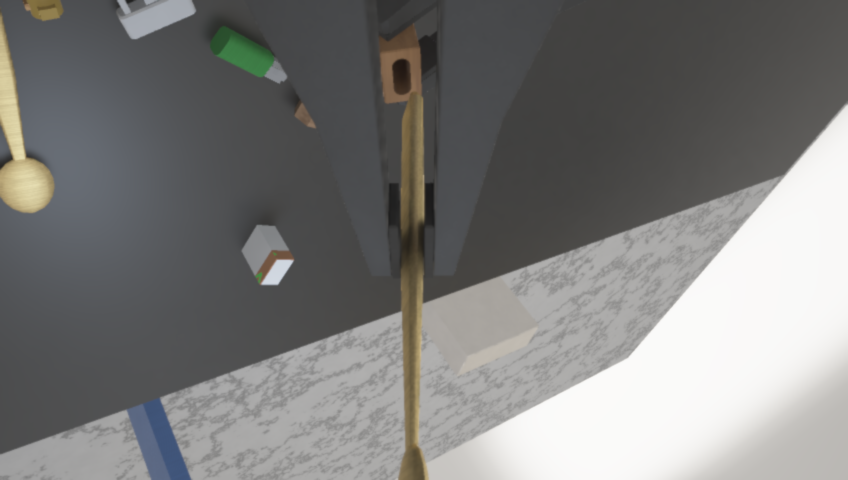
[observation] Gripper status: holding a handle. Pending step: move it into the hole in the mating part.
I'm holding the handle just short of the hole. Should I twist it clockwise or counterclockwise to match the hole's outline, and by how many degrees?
Counterclockwise, 16 degrees.
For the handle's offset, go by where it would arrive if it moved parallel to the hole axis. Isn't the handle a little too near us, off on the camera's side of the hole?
No
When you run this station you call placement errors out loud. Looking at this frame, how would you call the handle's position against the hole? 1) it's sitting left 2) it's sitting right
2
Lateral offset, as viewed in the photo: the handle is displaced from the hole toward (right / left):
Right
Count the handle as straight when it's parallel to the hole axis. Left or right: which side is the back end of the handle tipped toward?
Left
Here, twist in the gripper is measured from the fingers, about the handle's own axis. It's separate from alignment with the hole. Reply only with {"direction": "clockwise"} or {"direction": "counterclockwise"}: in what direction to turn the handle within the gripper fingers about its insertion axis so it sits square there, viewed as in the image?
{"direction": "counterclockwise"}
